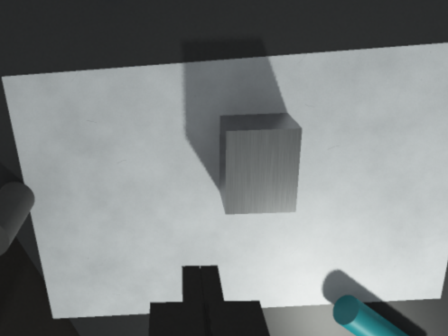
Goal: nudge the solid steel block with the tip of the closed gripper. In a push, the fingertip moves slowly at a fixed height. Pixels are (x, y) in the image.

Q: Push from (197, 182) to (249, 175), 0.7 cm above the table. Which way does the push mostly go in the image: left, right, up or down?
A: right

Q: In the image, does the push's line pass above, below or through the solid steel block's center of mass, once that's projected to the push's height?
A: Below it

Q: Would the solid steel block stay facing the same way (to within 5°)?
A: No
